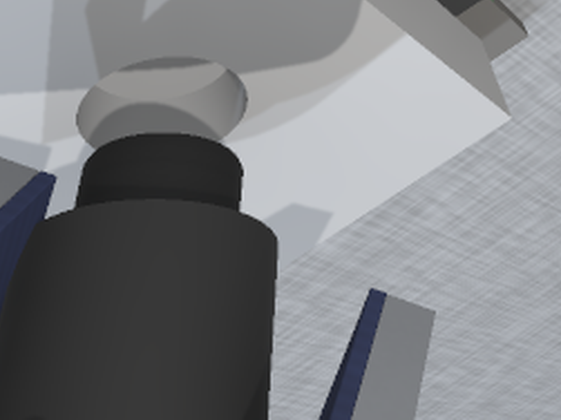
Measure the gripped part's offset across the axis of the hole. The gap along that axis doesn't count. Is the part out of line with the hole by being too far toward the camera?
No

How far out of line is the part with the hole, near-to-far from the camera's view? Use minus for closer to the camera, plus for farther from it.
+2.9 mm

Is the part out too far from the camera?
Yes

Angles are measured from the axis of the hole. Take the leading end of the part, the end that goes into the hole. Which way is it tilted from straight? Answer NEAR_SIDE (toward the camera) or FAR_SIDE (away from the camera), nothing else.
NEAR_SIDE

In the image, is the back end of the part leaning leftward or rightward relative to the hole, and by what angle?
Leftward, 10°
